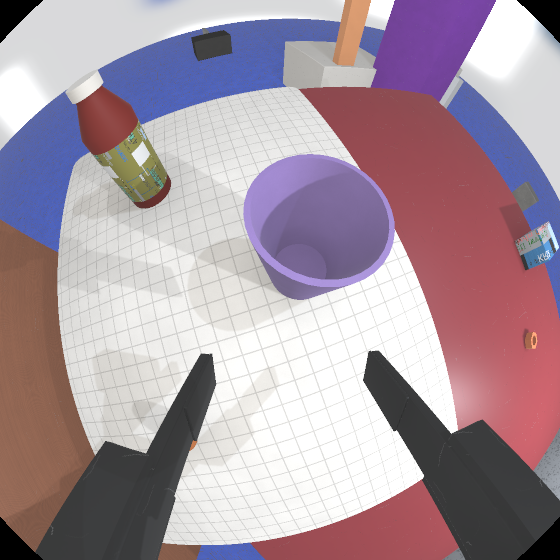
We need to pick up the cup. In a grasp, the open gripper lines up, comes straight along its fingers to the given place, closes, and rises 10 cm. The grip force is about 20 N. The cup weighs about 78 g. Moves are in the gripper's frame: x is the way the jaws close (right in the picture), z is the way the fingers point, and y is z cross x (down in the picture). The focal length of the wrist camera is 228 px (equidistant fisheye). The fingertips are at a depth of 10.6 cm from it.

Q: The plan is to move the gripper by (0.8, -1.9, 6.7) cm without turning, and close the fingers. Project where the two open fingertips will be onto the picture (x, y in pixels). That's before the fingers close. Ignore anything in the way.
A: (243, 298) and (345, 298)

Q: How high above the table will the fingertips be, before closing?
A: 3.7 cm

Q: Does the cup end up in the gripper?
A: No.

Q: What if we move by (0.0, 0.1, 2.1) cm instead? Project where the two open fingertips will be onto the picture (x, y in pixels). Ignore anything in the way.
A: (222, 351) and (352, 349)

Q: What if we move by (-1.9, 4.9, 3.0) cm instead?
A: (205, 401) and (313, 403)

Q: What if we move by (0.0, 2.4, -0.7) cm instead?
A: (217, 413) and (361, 409)

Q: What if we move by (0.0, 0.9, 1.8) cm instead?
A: (222, 365) and (352, 363)
